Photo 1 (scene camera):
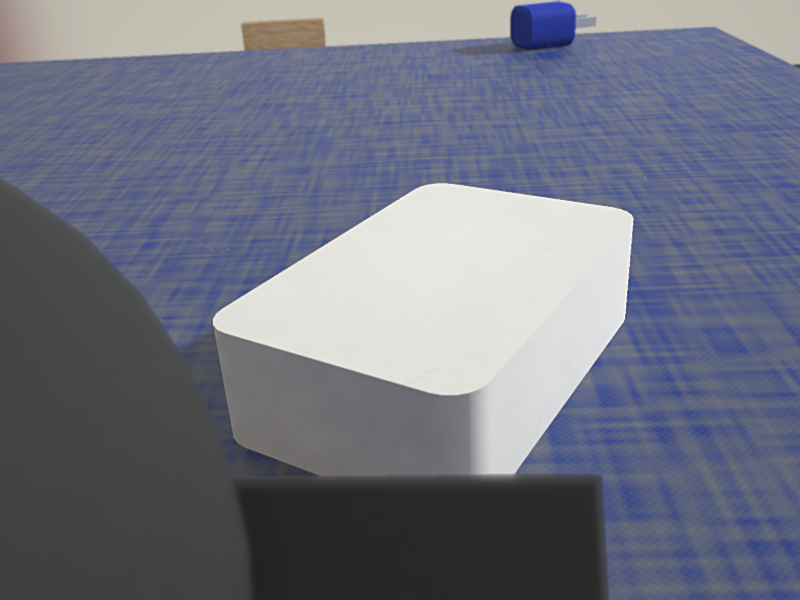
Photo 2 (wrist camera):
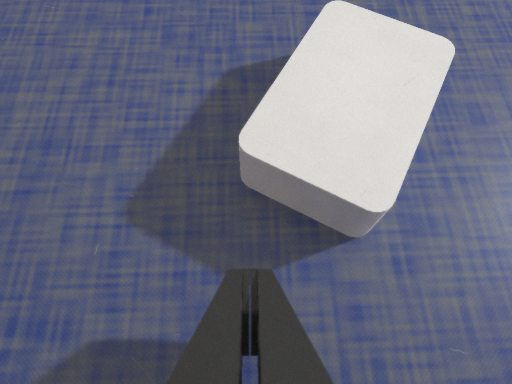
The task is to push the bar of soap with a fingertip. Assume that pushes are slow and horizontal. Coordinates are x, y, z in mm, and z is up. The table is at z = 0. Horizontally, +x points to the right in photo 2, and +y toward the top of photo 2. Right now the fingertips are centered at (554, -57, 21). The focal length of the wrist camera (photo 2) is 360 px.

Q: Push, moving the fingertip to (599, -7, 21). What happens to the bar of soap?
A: It slides, and turns counterclockwise by about 15° (seen from above).

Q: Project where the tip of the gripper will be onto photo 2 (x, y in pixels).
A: (368, 157)
